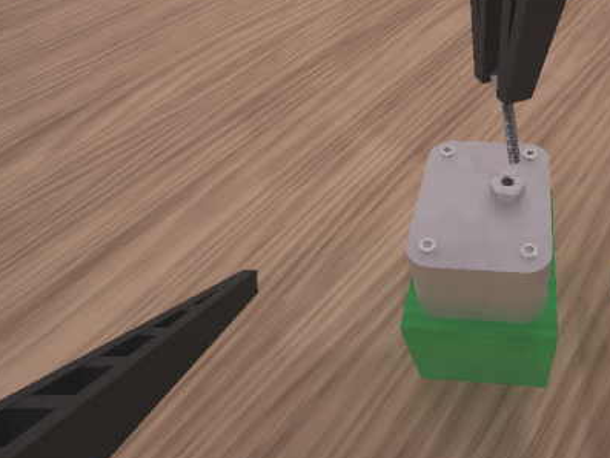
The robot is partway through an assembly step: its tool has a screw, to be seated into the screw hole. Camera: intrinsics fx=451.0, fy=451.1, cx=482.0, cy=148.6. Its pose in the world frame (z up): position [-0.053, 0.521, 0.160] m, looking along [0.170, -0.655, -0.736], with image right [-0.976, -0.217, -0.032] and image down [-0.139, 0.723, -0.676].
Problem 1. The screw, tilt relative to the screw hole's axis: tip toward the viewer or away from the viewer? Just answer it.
Toward
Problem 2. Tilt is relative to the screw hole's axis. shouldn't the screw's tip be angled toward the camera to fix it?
no
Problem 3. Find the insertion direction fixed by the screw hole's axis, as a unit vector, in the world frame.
[-0.01, 0.10, -1.00]
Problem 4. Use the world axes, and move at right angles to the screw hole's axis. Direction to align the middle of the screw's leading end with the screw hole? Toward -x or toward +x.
+x
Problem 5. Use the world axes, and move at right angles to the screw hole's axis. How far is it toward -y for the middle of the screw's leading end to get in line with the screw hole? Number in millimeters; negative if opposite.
3.6
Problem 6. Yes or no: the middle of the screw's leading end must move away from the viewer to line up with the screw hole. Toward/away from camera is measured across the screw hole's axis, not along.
Yes
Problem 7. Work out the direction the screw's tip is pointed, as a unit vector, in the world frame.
[-0.19, 0.31, -0.93]
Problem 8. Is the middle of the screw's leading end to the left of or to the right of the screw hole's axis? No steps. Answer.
Right
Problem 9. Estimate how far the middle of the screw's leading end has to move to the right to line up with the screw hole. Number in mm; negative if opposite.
-1.7
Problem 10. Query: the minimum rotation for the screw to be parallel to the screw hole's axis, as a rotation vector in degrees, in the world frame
[-12, -10, -1]
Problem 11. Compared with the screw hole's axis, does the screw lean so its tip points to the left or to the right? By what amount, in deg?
8° right
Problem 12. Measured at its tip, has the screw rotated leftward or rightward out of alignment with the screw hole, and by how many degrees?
Rightward, 8°
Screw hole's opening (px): [507, 181]
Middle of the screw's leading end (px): [514, 162]
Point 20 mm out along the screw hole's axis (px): [508, 121]
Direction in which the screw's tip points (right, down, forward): [0.15, 0.88, 0.45]
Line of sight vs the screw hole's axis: 44°
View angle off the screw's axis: 61°
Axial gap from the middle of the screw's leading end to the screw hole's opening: 10.5 mm
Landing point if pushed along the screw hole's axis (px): [513, 192]
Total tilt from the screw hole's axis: 16°
